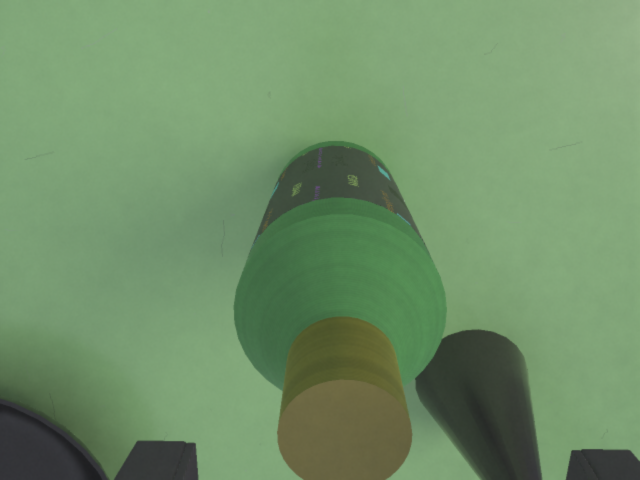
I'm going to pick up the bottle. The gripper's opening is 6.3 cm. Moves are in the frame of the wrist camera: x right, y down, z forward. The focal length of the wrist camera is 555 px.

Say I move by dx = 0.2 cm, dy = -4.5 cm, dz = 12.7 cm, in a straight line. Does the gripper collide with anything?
Yes.

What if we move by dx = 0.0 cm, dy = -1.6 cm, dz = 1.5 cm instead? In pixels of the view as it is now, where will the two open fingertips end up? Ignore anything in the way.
[214, 362] and [531, 367]

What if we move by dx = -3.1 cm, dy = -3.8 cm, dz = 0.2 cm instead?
[26, 254] and [385, 260]

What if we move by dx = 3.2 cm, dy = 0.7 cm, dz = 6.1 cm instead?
[357, 407] and [581, 412]

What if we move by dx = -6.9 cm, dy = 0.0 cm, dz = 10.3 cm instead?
[67, 351] and [243, 354]
